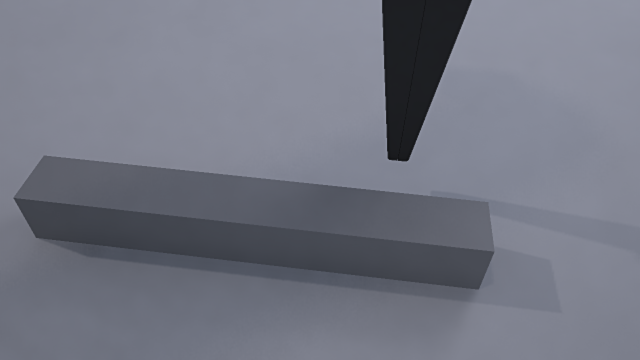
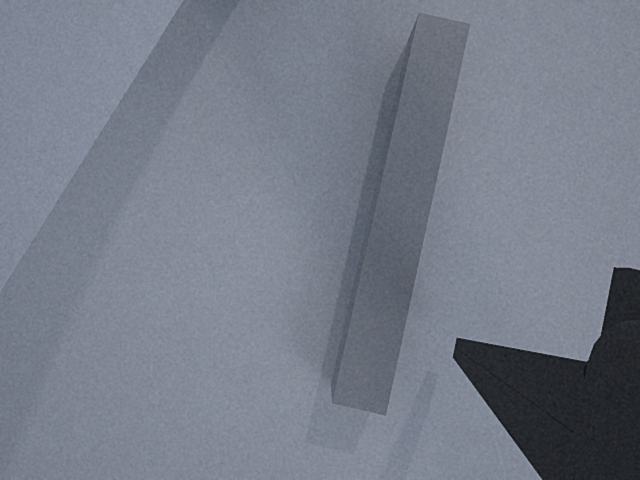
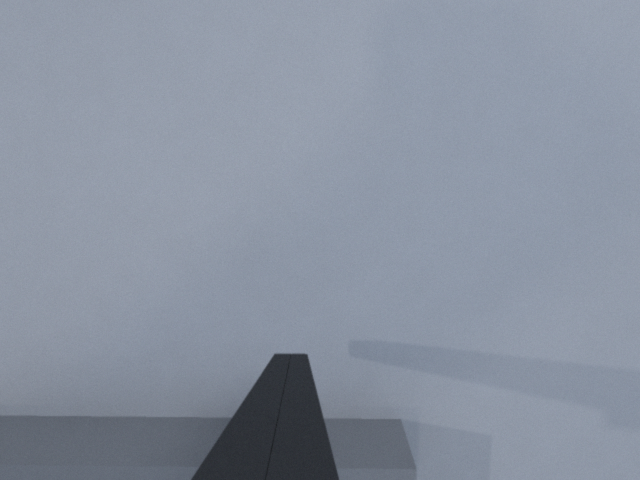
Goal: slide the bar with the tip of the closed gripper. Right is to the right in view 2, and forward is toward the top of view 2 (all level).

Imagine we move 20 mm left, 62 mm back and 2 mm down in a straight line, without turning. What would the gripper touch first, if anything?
Nothing
